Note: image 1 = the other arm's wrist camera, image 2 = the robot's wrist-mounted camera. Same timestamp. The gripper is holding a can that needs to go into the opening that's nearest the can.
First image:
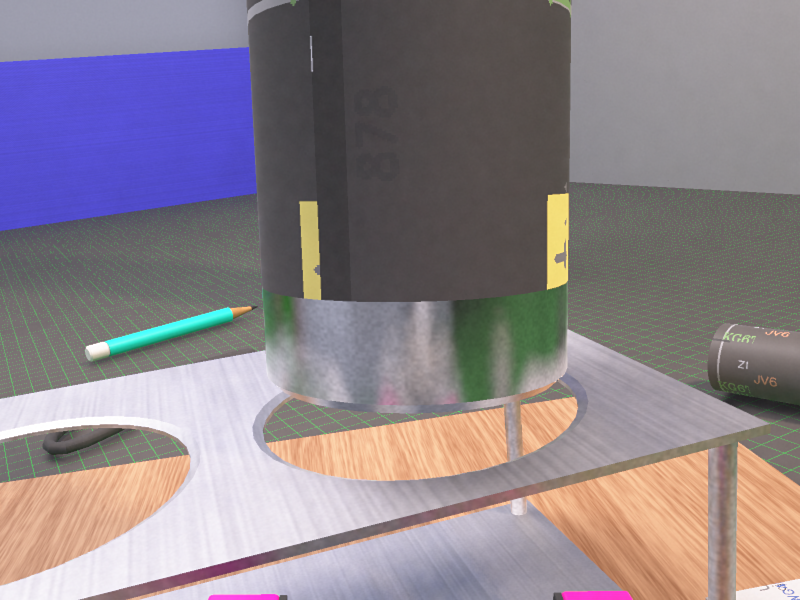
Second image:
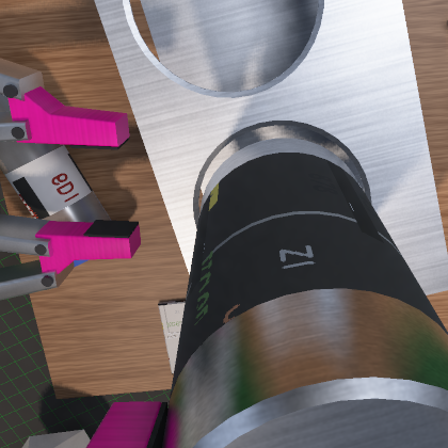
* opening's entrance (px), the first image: (418, 403)
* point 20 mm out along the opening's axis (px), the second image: (282, 227)

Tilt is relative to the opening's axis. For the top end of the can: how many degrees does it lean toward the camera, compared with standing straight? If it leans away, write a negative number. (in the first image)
-5.4°

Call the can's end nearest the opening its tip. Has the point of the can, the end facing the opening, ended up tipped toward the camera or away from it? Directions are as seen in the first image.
Toward the camera
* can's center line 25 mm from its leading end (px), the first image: (413, 252)
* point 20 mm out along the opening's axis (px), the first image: (409, 311)
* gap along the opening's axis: 7 mm
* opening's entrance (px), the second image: (282, 209)
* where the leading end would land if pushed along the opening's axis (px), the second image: (283, 209)

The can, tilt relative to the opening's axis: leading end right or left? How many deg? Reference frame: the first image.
4.3° left

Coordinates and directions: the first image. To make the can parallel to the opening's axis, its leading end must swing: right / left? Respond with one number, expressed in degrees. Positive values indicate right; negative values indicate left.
4.3
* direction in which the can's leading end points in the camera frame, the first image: [0.02, 0.99, 0.17]
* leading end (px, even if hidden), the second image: (283, 215)
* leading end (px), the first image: (416, 373)
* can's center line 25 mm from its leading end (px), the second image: (288, 244)
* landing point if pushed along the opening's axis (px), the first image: (419, 403)

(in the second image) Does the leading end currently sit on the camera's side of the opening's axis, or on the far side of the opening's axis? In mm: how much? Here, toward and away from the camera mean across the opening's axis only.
0 mm
